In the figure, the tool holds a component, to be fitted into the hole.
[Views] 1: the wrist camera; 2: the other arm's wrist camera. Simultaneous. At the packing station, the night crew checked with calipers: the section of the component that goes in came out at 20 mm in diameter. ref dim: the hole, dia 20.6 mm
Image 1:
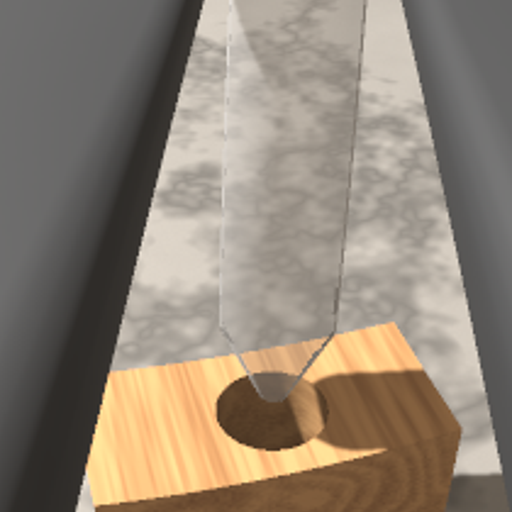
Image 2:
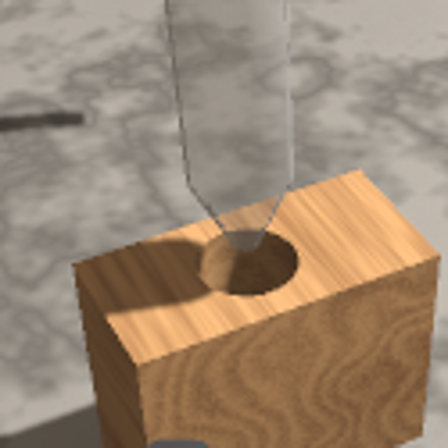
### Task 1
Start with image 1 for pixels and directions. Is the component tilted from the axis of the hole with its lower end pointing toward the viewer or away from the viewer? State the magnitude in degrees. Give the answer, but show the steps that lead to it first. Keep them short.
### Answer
If it were straight, the component would be seen about 42° from end-on
It's seen about 46° from end-on
Its top leans 46 - 42 = 4° away from the viewer, so its lower end points toward the viewer
Answer: Toward, 4°
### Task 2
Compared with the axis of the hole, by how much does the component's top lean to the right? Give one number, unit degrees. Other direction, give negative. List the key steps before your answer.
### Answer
Lower end at [273, 393]
50 mm back along its center line: [287, 165]
If it were straight, that would be at [275, 176]
The difference has a component of 12.1 px to the right
At about 6.55 px/mm, that's 12.1 / 6.55 = 1.8 mm
Its top leans asin(1.8 / 50) = 2° that way, so its lower end points to the left
Answer: 2
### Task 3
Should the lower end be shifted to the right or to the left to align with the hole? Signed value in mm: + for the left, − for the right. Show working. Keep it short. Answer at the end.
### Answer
Lower end at [273, 393], hole at [271, 409]
Gap along the axis ≈ 4.9 mm
Pushed straight in, it lands at [273, 409]
Its miss has a component of 1.2 px to the right
Scale that way ≈ 5.52 px/mm
Offset = 1.2 / 5.52 = 0.2 mm
Answer: 0.2
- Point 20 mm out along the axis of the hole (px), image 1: [272, 337]
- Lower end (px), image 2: [245, 242]
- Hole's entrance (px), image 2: [247, 261]
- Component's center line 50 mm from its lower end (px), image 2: [228, 27]
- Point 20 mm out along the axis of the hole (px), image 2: [244, 181]
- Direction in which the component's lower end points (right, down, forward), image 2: [0.01, 0.65, 0.76]
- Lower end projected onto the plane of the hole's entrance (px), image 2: [246, 261]
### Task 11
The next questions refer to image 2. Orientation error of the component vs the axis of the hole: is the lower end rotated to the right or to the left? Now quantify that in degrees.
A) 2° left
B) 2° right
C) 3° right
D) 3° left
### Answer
B
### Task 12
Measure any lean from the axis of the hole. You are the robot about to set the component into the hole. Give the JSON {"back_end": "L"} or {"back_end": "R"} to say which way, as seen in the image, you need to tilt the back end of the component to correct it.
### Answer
{"back_end": "R"}
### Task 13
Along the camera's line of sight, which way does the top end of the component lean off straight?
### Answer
Toward the camera
